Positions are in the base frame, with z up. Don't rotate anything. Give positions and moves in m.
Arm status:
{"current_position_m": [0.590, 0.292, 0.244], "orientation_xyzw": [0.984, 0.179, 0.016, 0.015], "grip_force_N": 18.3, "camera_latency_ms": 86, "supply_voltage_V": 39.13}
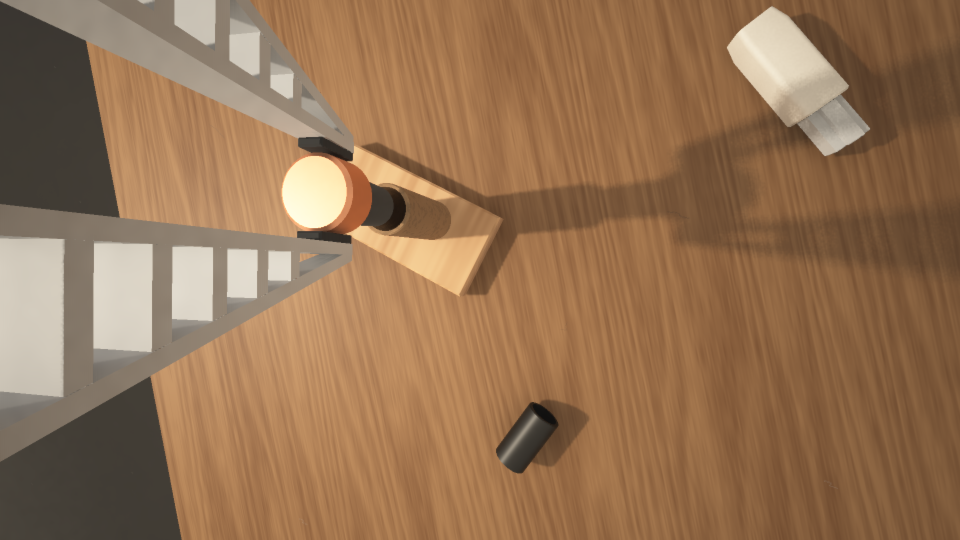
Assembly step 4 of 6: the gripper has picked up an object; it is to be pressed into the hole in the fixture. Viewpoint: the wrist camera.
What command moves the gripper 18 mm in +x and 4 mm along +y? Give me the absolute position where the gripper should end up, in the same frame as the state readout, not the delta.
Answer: [0.608, 0.296, 0.244]
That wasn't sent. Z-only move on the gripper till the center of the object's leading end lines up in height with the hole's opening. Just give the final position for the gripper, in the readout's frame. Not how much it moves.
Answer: [0.590, 0.292, 0.237]
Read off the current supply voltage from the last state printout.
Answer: 39.13 V
